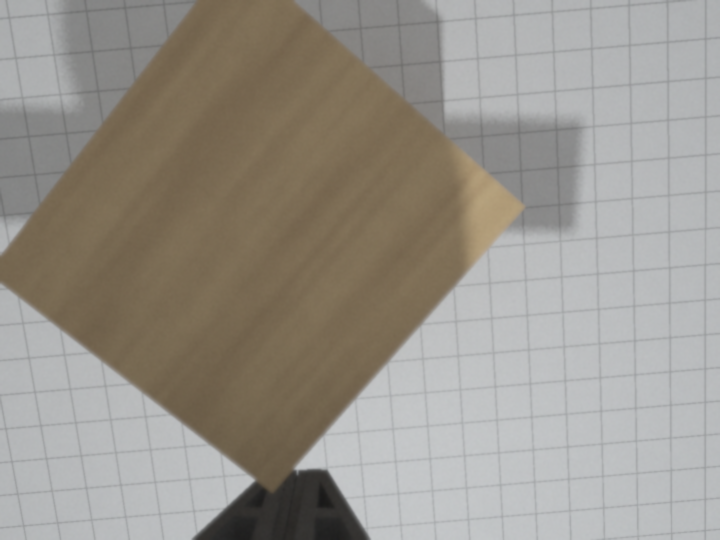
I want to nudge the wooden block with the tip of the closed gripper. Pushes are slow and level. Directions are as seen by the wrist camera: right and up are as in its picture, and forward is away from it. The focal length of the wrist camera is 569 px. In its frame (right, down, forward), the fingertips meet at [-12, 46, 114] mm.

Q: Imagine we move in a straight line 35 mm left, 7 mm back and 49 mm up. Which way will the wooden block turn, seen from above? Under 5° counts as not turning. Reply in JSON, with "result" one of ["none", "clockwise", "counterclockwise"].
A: {"result": "clockwise"}
